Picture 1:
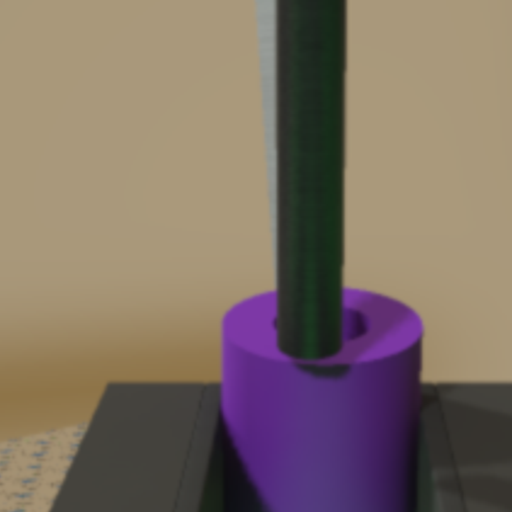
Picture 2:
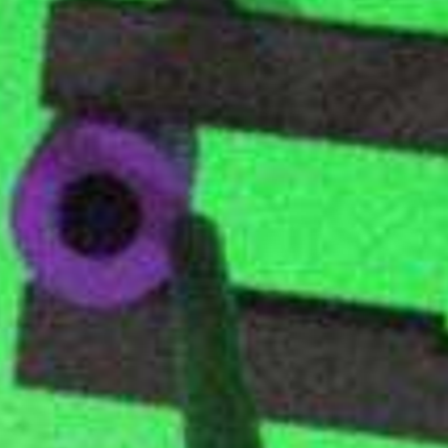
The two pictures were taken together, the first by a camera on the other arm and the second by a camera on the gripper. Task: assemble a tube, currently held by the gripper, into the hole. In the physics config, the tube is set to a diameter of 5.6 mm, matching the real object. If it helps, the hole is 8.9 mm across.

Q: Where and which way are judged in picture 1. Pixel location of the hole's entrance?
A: (322, 323)

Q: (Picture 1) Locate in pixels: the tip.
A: (309, 345)

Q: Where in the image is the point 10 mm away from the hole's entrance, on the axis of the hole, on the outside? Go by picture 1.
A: (323, 218)

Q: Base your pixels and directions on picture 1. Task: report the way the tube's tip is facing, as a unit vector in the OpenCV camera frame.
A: [-0.01, 0.92, 0.39]

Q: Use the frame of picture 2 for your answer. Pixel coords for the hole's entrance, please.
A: (98, 216)

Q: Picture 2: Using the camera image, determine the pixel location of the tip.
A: (194, 239)

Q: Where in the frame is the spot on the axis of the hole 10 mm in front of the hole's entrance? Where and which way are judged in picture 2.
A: (92, 232)

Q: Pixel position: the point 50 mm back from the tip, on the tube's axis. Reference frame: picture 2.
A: (209, 345)

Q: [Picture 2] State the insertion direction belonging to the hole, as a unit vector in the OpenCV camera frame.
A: [0.00, -0.15, 0.99]

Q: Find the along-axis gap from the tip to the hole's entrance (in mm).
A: 2 mm

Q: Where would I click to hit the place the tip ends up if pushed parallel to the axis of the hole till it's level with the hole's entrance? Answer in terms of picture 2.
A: (194, 236)

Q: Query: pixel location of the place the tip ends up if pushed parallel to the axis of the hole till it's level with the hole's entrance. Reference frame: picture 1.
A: (309, 367)

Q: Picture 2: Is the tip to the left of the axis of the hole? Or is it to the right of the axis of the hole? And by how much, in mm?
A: Right, 9 mm

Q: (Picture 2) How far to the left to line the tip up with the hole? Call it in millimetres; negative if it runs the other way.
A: 9

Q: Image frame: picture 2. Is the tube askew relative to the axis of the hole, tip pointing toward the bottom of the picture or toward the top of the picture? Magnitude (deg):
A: Up, 1 deg

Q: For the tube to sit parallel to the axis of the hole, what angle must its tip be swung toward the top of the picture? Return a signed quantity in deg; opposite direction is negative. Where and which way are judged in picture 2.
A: -1

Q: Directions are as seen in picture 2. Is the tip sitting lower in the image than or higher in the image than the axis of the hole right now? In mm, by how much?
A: Lower, 2 mm

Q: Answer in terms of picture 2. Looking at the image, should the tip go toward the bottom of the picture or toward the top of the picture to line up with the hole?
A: Up
